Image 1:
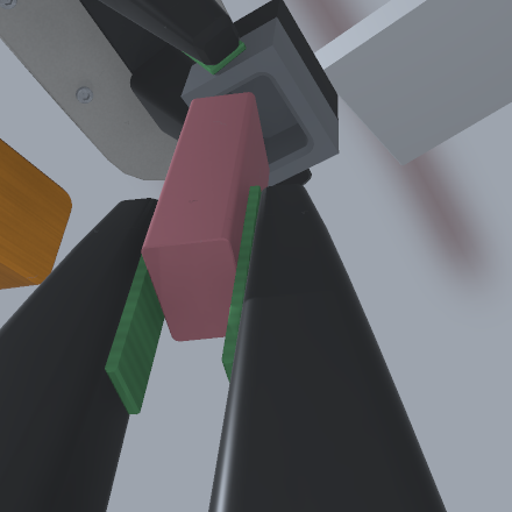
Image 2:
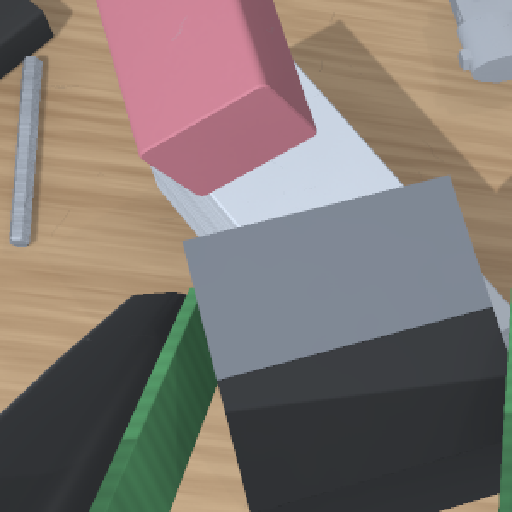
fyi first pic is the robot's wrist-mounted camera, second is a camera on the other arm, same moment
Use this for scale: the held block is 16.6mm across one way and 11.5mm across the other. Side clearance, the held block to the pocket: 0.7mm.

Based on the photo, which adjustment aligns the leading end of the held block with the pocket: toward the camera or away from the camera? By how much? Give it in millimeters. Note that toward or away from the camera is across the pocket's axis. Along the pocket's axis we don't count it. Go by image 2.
away, 0.5 mm
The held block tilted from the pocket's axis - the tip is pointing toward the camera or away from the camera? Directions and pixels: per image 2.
toward
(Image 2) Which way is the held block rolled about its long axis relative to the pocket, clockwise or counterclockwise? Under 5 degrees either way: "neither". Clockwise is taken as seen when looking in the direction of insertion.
clockwise
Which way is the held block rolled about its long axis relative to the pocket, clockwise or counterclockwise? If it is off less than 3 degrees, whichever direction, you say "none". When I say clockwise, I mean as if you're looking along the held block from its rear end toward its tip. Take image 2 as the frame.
clockwise
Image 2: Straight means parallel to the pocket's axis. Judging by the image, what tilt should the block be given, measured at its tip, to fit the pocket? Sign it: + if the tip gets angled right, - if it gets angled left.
-2°
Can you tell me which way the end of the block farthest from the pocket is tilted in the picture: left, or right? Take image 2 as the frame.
Left
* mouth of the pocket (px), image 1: [262, 125]
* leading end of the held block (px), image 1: [231, 137]
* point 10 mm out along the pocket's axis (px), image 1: [258, 150]
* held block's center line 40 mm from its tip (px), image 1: [204, 267]
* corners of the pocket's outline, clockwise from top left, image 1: [211, 104], [265, 74], [311, 146], [259, 172]
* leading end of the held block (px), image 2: [231, 144]
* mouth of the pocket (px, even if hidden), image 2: [332, 257]
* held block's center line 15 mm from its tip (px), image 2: [197, 37]
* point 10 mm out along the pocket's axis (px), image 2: [309, 177]
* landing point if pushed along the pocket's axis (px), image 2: [265, 271]
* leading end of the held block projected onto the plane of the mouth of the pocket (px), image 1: [240, 98]
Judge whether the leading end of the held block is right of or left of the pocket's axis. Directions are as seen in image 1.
left
